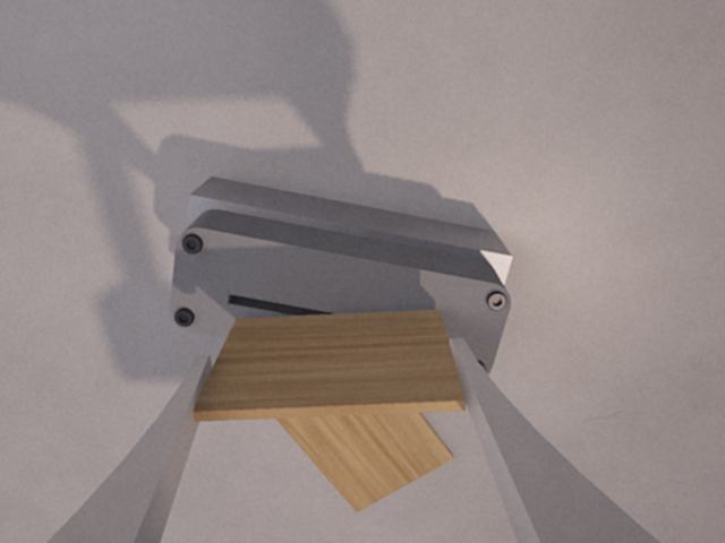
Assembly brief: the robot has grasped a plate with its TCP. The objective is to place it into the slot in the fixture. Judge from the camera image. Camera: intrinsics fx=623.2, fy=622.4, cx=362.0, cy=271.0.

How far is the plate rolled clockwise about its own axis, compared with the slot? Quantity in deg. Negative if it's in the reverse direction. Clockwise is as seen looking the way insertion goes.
-14

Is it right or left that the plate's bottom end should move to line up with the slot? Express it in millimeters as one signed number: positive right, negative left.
-3

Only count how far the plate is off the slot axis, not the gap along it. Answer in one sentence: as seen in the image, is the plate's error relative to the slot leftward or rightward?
Its error is rightward.

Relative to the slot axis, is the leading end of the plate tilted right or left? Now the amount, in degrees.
0°

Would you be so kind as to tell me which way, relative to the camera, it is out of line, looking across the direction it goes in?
Toward the camera

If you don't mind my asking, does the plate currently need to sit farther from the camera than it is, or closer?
farther

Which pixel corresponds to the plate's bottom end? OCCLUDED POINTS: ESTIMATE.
(338, 317)

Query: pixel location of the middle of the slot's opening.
(329, 317)

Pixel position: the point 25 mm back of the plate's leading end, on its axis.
(334, 352)

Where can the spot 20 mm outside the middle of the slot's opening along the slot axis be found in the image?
(325, 344)

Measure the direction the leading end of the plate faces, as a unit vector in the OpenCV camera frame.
[0.01, -0.34, 0.94]

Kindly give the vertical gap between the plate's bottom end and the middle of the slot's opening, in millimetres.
4

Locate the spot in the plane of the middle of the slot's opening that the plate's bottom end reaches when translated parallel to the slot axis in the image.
(338, 313)
